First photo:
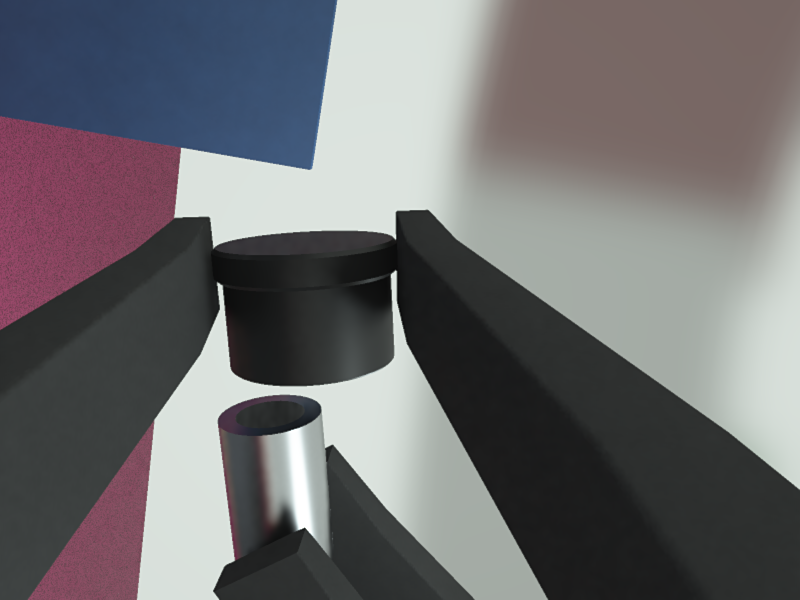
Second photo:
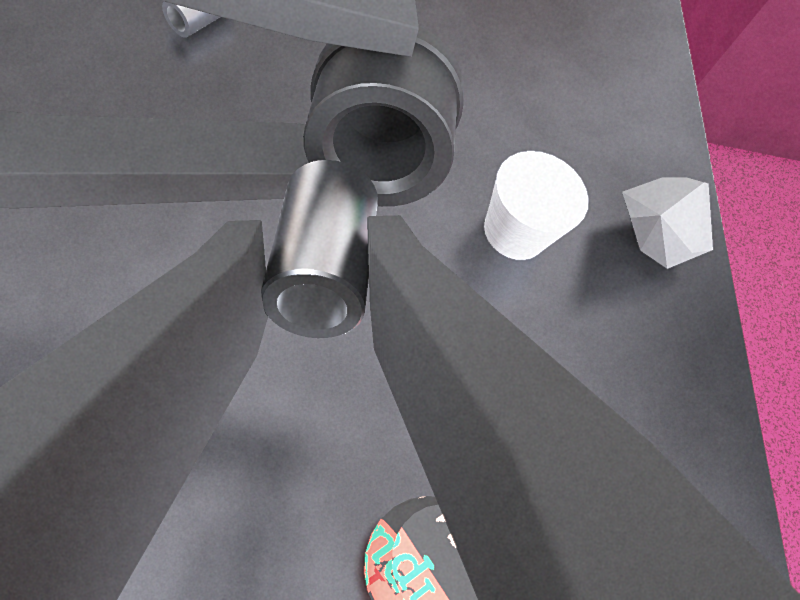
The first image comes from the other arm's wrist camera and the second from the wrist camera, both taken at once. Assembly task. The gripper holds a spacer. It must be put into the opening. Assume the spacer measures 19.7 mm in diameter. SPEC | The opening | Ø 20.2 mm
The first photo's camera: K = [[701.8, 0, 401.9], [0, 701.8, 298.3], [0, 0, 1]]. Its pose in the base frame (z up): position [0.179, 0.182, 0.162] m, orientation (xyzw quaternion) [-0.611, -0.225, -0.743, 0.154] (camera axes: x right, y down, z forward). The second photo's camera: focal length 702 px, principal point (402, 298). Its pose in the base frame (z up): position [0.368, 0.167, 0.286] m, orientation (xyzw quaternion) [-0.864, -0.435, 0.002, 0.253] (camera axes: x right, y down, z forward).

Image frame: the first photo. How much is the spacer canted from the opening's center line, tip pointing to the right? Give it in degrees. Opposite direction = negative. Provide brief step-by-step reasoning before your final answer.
Tip at (270, 413)
20 mm back along its center line: (279, 507)
If it were straight, that would be at (278, 508)
The difference has a component of 1.6 px to the right
At about 5.14 px/mm, that's 1.6 / 5.14 = 0.3 mm
Its back end leans asin(0.3 / 20) = 1° that way, so its tip points to the left
=> -1
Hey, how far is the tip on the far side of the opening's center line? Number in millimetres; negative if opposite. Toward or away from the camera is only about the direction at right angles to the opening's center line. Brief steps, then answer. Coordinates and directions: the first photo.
The first photo: tip at (270, 413), opening at (313, 359)
The second photo: tip at (332, 196), opening at (378, 151)
Let g be the gap along the axis, d the offset away from the first photo's camera, and s the offset to the right in the first photo
s ≈ -9.2 mm
In the first photo it looks 9.6 mm out along the axis: 0.96 g - 0.29 d - 0.01 s = 9.6
In the second photo it looks -8.1 mm across the axis (right is positive): 0.99 d + 0.14 s = -8.1
Solving: g = 7.8 mm, d = -6.9 mm
=> -6.9
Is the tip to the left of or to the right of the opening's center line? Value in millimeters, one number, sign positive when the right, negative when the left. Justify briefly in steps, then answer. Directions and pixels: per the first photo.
Tip at (270, 413), opening at (313, 359)
Gap along the axis ≈ 7.9 mm
Pushed straight in, it lands at (266, 374)
Its miss has a component of 47.7 px to the left
Scale that way ≈ 5.19 px/mm
Offset = 47.7 / 5.19 = 9.2 mm
=> -9.2
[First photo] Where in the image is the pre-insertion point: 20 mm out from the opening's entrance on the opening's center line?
(320, 452)
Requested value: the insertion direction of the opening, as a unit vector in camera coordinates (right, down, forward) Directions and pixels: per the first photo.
[-0.04, -0.98, -0.21]
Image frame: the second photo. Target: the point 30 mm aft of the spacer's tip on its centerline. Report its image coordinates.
(313, 301)
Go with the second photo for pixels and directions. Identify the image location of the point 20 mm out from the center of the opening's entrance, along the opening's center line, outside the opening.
(367, 214)
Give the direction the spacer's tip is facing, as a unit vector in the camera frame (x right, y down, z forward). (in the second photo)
[0.05, -0.75, 0.65]
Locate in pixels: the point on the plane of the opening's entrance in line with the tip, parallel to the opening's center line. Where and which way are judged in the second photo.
(337, 173)
